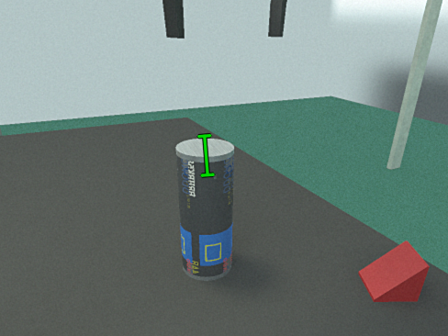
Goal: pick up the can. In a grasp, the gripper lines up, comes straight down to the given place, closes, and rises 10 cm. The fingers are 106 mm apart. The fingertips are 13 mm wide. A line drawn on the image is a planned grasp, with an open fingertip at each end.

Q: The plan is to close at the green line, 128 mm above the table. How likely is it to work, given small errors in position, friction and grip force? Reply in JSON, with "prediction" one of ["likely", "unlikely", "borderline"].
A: {"prediction": "likely"}
